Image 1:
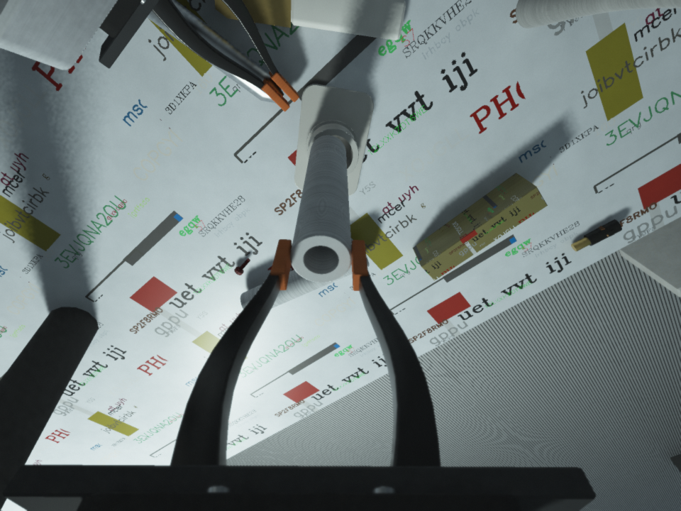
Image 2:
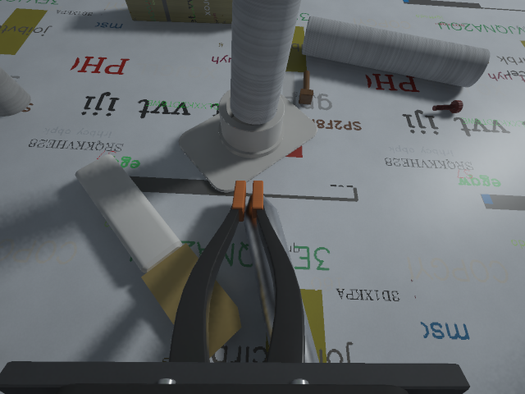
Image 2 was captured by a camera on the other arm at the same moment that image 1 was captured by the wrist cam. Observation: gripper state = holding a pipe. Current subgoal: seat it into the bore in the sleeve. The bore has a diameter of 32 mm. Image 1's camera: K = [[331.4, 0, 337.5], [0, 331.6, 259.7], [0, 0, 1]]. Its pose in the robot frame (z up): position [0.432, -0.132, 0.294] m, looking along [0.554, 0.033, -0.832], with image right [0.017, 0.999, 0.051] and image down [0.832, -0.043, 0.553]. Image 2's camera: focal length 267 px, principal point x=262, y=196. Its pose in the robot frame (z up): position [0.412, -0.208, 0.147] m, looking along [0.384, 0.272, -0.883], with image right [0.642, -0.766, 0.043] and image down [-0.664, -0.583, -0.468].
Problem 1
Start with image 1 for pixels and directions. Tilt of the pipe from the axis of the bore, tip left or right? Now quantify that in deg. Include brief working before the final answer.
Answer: Tip at x=328, y=153
50 mm back along its center line: x=326, y=179
If it were straight, that would be at x=330, y=175
The difference has a component of 4.3 px left
At about 1.5 px/mm, that's 4.3 / 1.5 = 2.9 mm
Its tail end leans asin(2.9 / 50) = 3° that way, so its tip points right
Answer: Right, 3°
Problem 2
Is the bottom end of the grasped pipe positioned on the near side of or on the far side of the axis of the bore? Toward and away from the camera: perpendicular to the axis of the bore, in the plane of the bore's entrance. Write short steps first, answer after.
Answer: Image 1: tip at x=328, y=153, bore at x=333, y=155
Image 2: tip at x=253, y=106, bore at x=251, y=106
Let g be the gap along the axis, d the offset away from image 1's camera, and s the offset to the right in image 1
s ≈ -3.7 mm
In image 1 it looks -2.2 mm out along the axis: 0.28 g + 0.96 d + 0.02 s = -2.2
In image 2 it looks -0.4 mm out along the axis: 0.73 g + 0.56 d + 0.4 s = -0.4
Solving: g = 4.1 mm, d = -3.4 mm
Answer: Near side
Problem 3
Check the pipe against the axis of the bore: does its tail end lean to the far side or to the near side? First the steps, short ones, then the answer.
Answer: Tip at x=328, y=153
50 mm back along its center line: x=326, y=179
If it were straight, that would be at x=330, y=175
The difference has a component of 4.2 px to the far side
At about 1.46 px/mm, that's 4.2 / 1.46 = 2.9 mm
Its tail end leans asin(2.9 / 50) = 3° that way, so its tip points to the near side
Answer: Far side
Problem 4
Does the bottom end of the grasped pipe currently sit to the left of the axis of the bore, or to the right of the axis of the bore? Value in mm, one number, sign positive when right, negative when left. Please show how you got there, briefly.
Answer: Tip at x=328, y=153, bore at x=333, y=155
Gap along the axis ≈ 4.0 mm
Pushed straight in, it lands at x=328, y=152
Its miss has a component of 4.7 px left
Scale that way ≈ 1.25 px/mm
Offset = 4.7 / 1.25 = 3.8 mm
Answer: -3.8
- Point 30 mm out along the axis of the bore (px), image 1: x=334, y=167
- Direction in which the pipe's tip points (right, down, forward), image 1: [0.00, -0.60, 0.80]
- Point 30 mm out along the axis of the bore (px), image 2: x=252, y=62
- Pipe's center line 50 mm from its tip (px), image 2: x=264, y=19
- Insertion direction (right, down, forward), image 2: [-0.04, 0.47, 0.88]
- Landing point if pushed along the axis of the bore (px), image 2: x=253, y=111
